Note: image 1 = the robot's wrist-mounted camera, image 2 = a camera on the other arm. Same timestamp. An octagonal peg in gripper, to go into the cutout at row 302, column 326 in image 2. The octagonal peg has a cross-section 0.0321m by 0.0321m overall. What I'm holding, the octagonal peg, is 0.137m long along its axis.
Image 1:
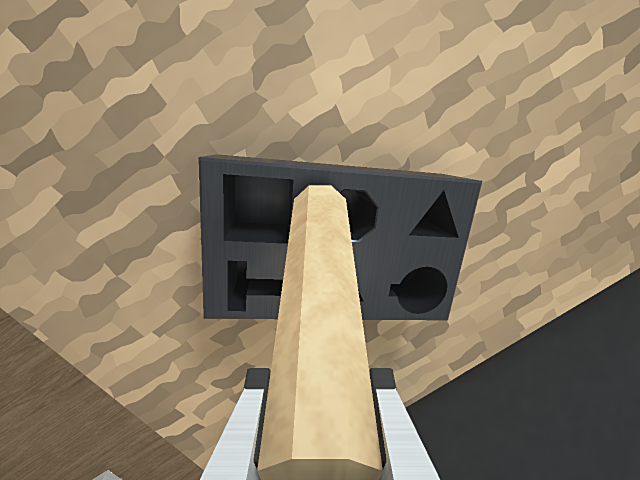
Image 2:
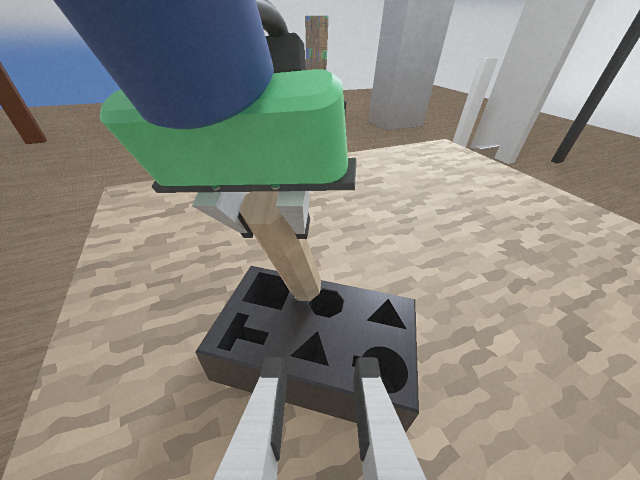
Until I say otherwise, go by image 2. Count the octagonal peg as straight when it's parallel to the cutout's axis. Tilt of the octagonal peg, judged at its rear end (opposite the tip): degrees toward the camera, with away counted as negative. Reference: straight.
19°

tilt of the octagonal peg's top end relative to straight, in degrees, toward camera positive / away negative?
+19°

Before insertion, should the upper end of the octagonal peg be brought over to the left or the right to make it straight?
right

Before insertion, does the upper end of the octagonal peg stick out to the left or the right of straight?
left

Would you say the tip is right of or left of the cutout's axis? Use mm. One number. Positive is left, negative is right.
22

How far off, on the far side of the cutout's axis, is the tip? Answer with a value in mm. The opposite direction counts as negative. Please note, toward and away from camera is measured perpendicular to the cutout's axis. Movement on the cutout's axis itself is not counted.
12

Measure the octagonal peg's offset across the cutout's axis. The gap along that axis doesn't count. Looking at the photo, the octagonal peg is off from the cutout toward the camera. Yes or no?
No

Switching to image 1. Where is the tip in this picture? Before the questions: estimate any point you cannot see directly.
x=319, y=208

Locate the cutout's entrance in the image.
x=351, y=216

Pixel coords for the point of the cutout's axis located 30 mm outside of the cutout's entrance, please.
x=363, y=227

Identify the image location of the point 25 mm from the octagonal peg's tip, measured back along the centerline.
x=319, y=231

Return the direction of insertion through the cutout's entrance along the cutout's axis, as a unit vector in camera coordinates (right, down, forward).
[-0.13, -0.30, 0.94]

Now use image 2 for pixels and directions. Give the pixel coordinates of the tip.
x=305, y=286

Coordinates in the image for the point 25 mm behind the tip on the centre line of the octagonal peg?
x=301, y=276

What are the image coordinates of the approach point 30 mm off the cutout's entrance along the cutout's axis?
x=327, y=282

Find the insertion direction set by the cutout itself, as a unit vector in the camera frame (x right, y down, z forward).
[-0.03, 0.78, 0.63]

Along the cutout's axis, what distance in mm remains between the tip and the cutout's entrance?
11 mm

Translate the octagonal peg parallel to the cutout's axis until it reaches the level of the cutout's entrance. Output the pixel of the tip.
x=305, y=292

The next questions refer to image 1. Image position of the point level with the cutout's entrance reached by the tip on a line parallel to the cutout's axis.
x=317, y=205

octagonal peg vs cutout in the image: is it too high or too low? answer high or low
high
